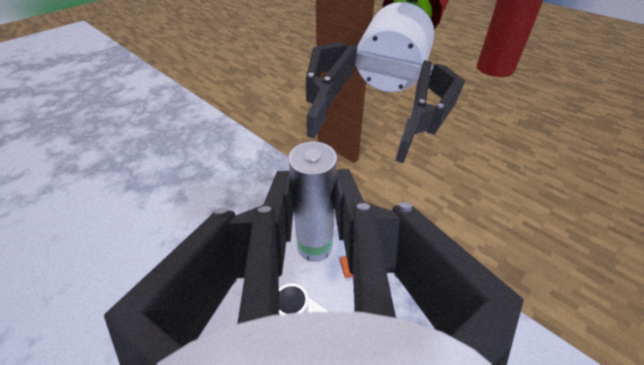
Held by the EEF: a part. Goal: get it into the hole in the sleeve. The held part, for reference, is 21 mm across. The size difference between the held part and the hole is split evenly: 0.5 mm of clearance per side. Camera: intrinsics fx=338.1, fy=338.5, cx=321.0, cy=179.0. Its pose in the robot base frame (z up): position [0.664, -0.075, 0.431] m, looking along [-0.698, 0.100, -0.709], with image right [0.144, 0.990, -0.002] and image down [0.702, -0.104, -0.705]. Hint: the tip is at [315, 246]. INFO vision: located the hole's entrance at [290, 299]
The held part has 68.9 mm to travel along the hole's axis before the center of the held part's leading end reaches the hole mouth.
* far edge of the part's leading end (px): [313, 231]
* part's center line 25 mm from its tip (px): [314, 220]
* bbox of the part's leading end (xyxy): [297, 231, 333, 262]
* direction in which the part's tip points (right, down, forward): [0.00, 0.70, 0.72]
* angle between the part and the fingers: 66°
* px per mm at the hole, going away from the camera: 1.3
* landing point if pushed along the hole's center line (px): [316, 300]

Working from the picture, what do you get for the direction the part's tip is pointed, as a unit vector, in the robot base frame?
[-0.01, 0.00, -1.00]

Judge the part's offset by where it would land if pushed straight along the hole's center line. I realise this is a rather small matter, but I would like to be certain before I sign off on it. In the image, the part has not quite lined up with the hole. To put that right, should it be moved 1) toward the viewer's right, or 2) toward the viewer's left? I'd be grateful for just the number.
2

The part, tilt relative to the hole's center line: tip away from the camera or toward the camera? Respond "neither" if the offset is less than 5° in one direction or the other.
neither

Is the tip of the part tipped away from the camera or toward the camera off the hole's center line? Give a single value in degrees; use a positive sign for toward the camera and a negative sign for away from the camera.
-1

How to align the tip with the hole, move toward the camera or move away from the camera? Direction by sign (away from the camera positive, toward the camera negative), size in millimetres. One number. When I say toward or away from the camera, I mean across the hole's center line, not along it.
2.6

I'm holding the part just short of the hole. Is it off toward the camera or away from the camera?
It's off toward the camera.

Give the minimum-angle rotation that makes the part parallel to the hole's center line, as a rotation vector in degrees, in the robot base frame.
[0, -1, 0]

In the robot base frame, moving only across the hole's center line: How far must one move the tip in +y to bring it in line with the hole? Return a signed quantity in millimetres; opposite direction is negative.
-18.4
